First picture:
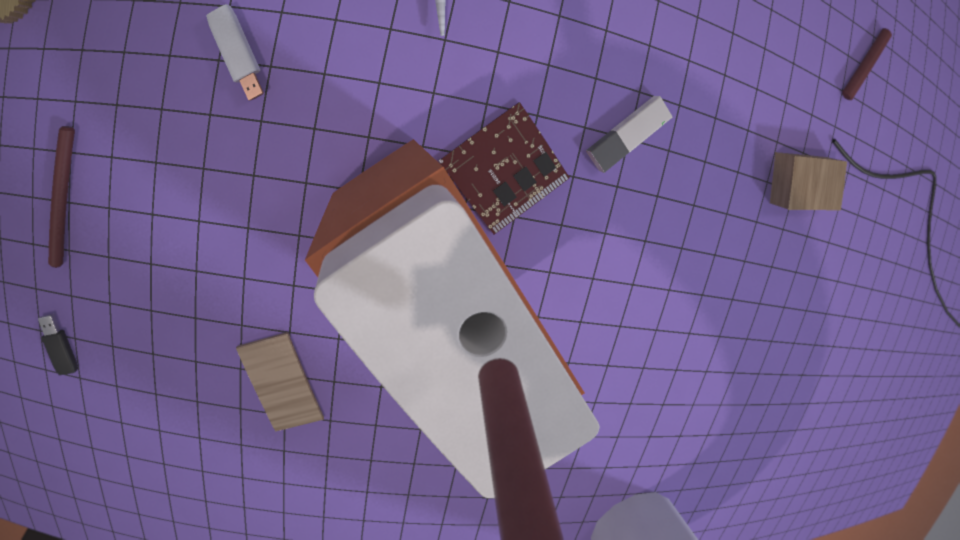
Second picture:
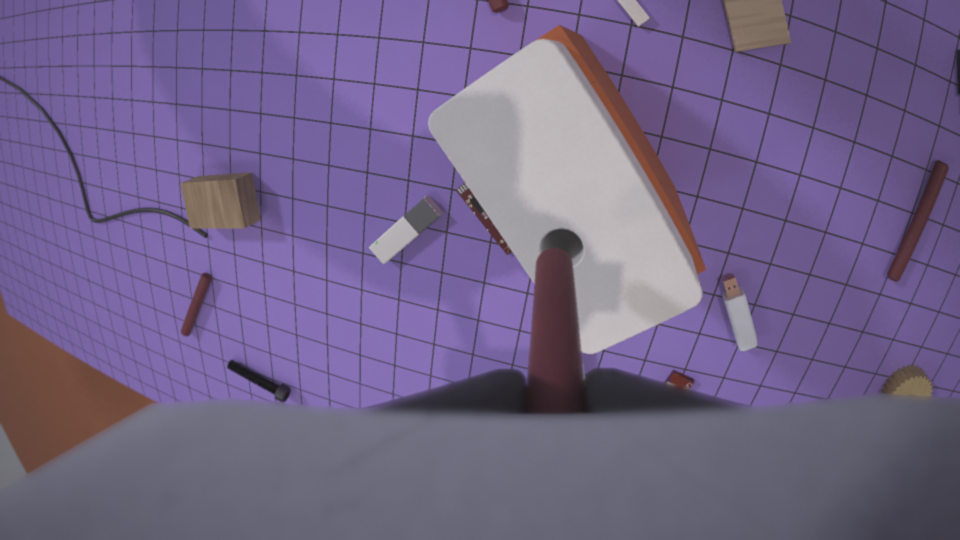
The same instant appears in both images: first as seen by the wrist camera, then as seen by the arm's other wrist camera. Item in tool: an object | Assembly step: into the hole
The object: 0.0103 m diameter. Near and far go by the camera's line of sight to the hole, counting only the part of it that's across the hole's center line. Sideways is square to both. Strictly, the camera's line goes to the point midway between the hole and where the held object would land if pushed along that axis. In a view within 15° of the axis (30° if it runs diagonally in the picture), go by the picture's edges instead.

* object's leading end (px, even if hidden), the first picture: [497, 372]
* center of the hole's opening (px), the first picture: [482, 334]
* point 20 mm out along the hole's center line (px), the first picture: [498, 368]
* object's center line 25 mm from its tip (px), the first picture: [509, 432]
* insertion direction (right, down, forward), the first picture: [-0.21, -0.31, 0.93]
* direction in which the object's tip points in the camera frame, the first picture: [-0.08, -0.33, 0.94]
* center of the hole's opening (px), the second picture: [562, 249]
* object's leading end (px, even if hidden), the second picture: [554, 263]
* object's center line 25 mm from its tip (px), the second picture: [554, 302]
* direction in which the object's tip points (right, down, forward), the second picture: [0.12, -0.38, 0.92]
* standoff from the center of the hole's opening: 17.4 mm
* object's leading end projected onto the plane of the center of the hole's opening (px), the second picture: [560, 241]
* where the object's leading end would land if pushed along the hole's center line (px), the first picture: [483, 342]
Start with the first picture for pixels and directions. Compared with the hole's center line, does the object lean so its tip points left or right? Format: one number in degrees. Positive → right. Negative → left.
7
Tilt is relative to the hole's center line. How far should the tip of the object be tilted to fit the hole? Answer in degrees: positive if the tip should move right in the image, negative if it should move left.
-7°
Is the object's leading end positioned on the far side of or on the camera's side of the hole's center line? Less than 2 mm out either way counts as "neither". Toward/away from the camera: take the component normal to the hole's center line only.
far side
